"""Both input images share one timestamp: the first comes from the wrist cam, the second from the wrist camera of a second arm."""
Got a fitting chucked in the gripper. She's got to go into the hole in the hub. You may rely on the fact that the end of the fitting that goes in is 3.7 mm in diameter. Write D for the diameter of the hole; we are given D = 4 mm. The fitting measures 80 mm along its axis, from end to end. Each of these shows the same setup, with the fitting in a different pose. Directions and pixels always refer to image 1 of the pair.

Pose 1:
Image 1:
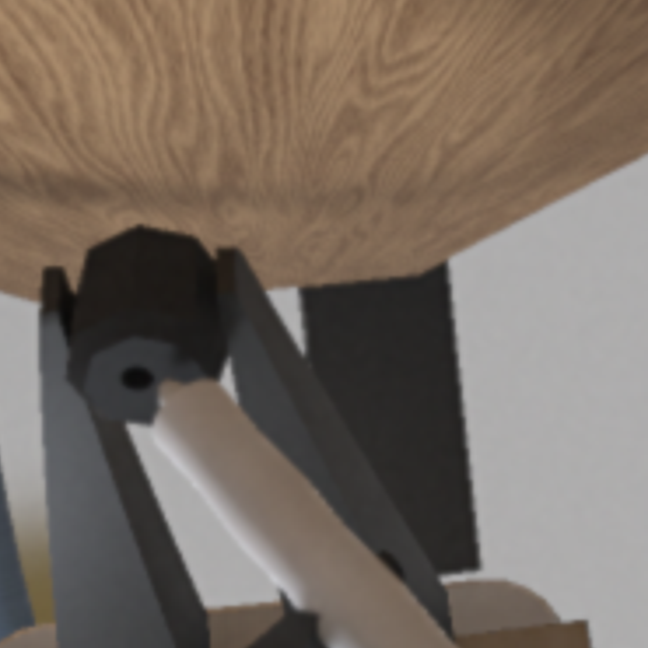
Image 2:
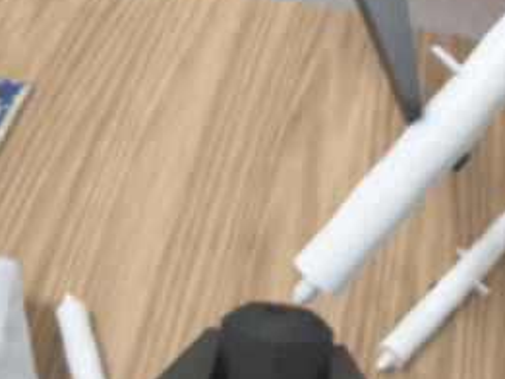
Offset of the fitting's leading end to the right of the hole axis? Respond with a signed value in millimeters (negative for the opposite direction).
3
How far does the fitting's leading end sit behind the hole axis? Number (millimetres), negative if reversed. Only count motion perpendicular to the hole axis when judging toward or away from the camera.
-1
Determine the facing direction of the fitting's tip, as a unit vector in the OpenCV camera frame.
[-0.67, -0.61, 0.43]
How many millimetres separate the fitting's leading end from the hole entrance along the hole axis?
2 mm

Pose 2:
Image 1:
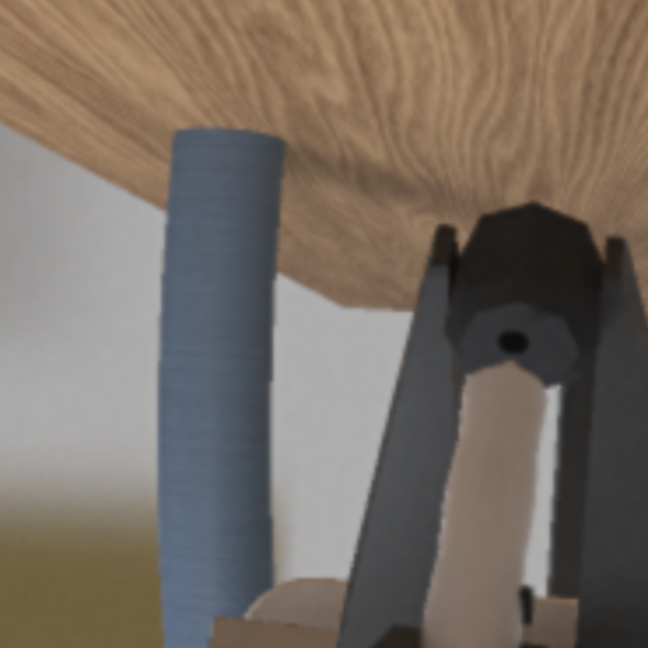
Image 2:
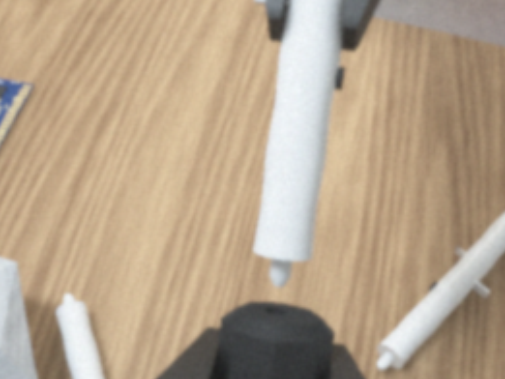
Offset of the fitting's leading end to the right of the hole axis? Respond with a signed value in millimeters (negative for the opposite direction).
0
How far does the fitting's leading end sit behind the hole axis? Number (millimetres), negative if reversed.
0
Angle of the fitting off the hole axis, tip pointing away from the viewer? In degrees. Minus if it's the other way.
0
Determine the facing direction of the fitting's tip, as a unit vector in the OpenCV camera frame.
[0.07, -0.70, 0.71]
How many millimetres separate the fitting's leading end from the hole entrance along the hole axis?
5 mm

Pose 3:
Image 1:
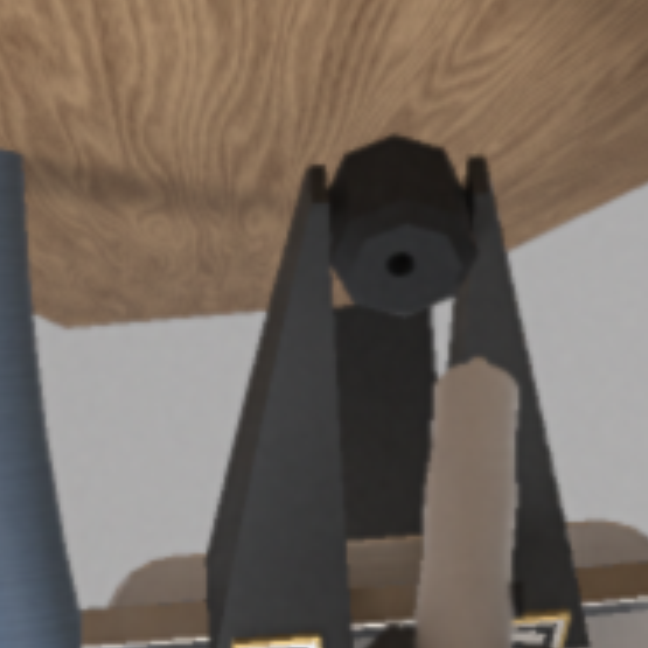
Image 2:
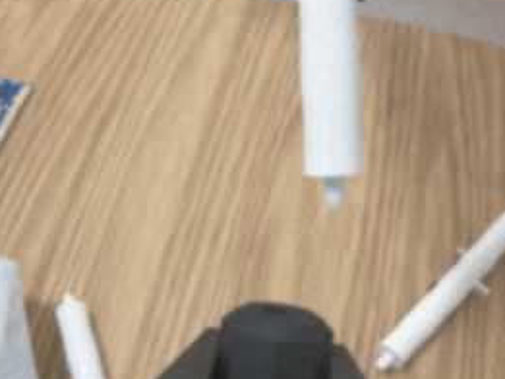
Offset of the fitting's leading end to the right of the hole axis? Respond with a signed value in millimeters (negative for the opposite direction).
7
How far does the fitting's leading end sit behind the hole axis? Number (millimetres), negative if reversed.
2
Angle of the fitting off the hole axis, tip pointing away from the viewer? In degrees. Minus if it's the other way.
1
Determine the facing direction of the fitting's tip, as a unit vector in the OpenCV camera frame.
[-0.01, -0.71, 0.70]
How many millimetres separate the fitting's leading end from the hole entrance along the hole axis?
19 mm

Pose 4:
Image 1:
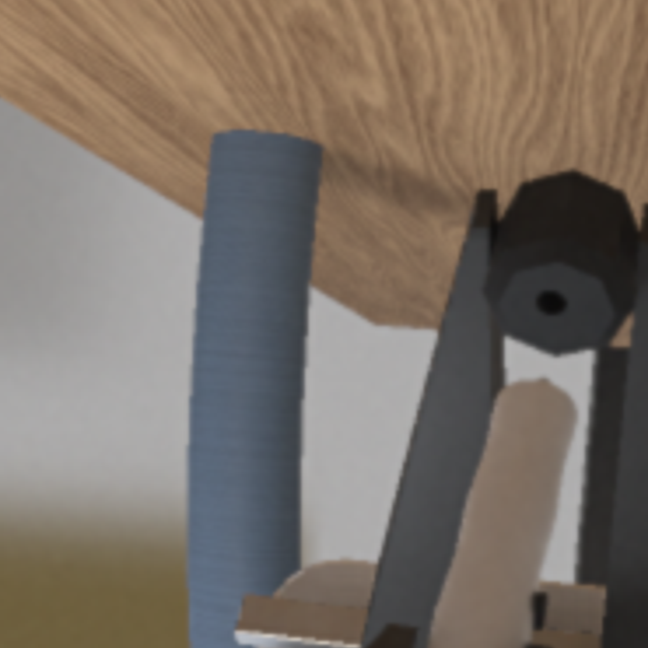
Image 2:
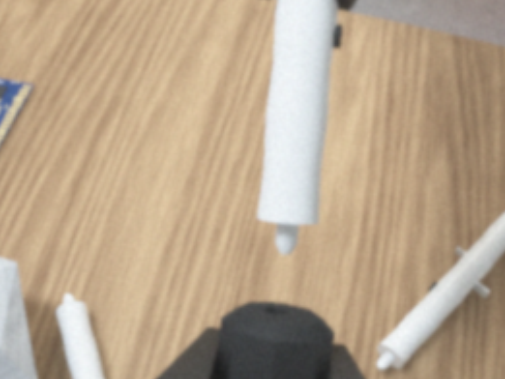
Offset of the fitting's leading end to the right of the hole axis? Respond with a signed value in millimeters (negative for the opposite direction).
1
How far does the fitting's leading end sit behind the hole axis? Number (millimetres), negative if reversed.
4
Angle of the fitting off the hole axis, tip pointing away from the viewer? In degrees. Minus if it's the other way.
1
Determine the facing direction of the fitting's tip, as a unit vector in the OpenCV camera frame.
[0.15, -0.66, 0.74]
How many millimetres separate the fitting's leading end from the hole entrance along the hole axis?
11 mm

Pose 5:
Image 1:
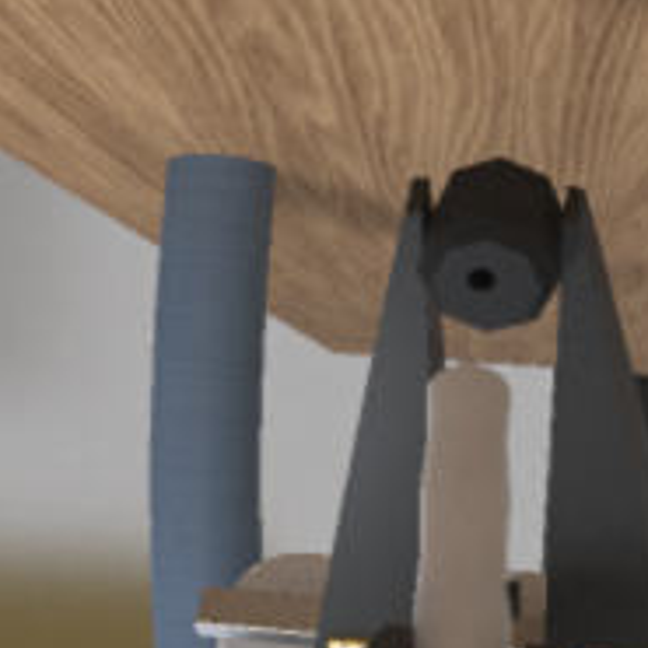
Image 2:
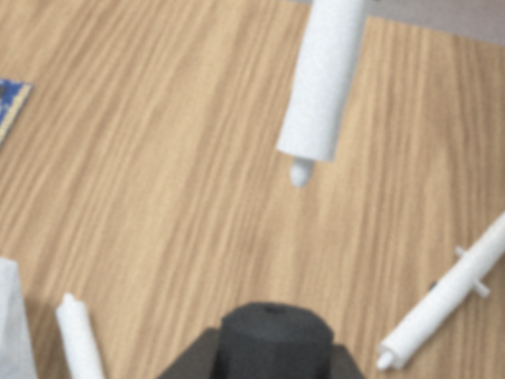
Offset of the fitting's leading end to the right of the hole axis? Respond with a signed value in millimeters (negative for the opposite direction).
1
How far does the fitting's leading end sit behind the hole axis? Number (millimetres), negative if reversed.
-3
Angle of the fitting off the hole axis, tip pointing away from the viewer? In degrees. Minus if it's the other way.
-2
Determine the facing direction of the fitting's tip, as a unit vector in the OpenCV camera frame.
[-0.03, -0.71, 0.71]
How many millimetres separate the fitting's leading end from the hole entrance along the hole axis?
21 mm
